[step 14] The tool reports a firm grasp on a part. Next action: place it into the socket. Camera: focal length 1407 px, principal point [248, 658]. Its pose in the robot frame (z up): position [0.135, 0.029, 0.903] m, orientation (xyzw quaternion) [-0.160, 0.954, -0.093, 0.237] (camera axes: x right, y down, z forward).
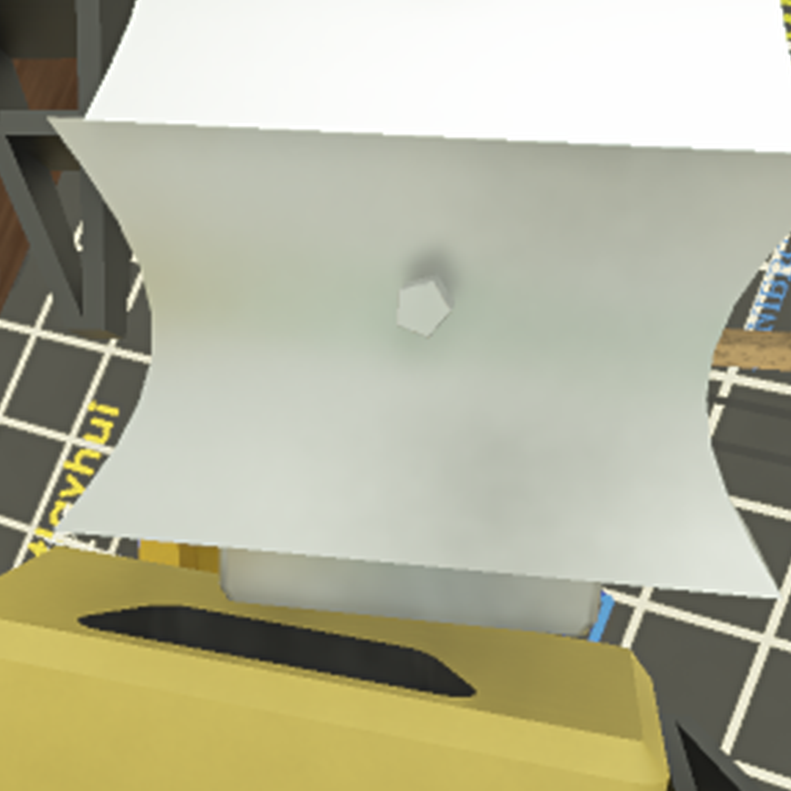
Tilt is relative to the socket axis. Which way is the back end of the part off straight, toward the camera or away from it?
Toward the camera, by 5°.
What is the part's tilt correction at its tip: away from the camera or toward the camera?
The tip needs 5° toward the camera.
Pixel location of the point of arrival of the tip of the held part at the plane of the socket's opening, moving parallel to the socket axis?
[396, 663]
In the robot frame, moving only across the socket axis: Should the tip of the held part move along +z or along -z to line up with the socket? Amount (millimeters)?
+z, 3.3 mm
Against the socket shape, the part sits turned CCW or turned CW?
CCW
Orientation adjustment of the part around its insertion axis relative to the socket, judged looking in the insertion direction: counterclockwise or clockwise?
clockwise
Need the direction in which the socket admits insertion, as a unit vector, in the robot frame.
[0.00, 0.90, -0.44]
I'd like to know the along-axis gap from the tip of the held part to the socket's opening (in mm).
5.3 mm
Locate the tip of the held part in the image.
[406, 601]
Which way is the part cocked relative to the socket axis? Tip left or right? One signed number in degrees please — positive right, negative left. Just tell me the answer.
+5
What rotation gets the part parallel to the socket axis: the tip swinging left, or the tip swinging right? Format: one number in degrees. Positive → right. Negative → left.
-5
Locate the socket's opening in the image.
[281, 643]
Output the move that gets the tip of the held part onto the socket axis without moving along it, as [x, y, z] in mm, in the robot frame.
[9.0, 1.6, 3.3]
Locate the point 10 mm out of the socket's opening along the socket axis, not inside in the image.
[298, 527]
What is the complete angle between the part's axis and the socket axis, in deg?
7°
